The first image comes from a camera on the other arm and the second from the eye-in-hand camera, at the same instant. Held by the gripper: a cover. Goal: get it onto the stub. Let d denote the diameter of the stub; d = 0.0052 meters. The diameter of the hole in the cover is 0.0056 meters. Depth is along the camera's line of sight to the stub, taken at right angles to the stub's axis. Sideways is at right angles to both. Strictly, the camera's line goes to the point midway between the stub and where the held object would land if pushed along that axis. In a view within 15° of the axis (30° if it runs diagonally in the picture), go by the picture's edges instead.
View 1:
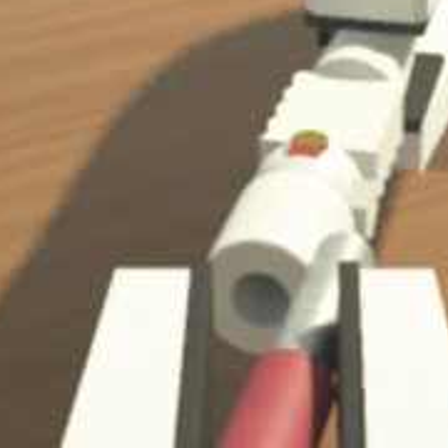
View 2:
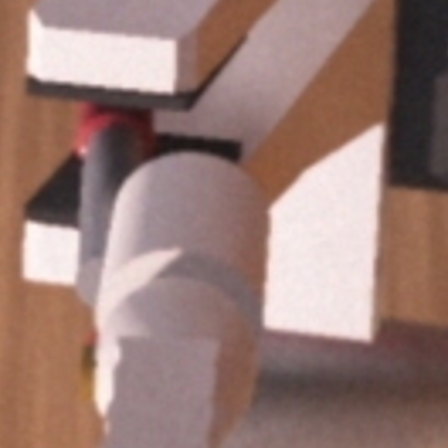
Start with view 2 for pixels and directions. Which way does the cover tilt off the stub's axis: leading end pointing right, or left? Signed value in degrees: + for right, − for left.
4

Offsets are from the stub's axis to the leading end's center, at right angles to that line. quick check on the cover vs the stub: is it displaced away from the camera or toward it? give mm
toward the camera, 8.2 mm

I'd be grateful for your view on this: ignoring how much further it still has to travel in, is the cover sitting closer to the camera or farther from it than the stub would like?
closer

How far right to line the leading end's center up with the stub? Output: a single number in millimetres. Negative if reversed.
-6.4
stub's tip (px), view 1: (344, 258)
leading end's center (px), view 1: (260, 299)
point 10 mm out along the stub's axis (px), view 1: (364, 209)
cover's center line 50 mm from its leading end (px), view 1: (365, 70)
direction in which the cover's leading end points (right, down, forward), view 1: [-0.22, 0.29, -0.93]
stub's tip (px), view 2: (107, 283)
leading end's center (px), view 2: (193, 218)
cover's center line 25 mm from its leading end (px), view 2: (167, 422)
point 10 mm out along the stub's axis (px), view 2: (103, 357)
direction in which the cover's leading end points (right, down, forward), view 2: [0.09, -0.46, 0.88]
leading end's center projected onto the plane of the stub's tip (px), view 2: (193, 196)
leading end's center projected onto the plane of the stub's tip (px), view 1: (252, 317)
